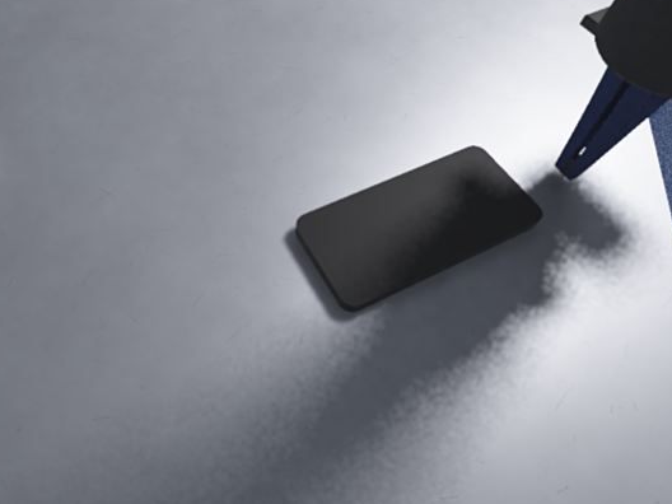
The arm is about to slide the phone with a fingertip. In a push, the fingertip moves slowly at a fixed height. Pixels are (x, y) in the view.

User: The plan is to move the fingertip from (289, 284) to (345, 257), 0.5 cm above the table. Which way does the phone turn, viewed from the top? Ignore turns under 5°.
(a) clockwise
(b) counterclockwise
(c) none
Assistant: c
